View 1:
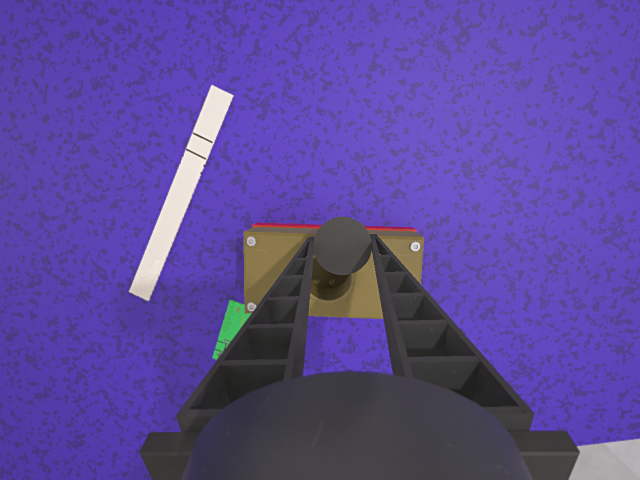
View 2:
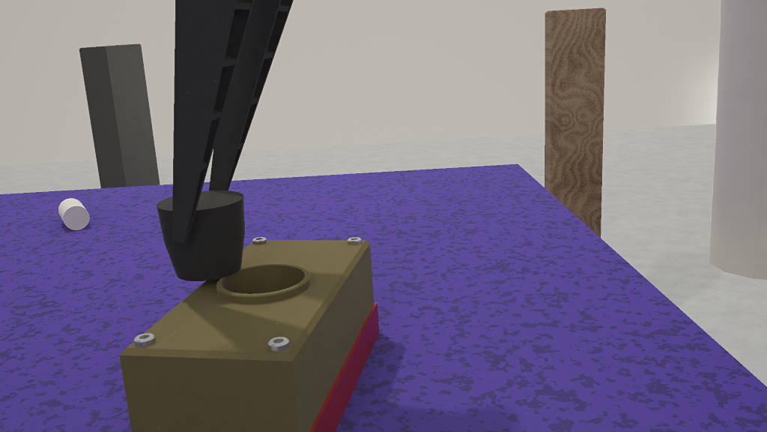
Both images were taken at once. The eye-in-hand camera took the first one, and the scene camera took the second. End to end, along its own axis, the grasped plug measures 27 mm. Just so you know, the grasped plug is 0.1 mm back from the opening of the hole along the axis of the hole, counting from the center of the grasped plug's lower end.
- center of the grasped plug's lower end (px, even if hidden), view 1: (342, 238)
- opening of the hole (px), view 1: (327, 277)
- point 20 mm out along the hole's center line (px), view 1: (326, 286)
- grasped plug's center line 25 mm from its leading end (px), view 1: (342, 245)
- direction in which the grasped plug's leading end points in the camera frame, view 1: [0.06, -0.16, 0.99]
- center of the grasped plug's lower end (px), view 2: (209, 270)
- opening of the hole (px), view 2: (263, 278)
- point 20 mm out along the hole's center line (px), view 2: (258, 224)
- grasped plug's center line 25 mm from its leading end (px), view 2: (201, 205)
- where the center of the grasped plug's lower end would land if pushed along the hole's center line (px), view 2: (209, 270)
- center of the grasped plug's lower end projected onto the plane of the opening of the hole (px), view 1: (342, 238)
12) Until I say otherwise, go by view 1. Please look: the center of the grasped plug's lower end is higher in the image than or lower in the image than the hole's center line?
higher
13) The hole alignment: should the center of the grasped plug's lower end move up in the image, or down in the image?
down
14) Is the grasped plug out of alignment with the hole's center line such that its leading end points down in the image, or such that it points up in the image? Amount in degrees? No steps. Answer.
0 deg
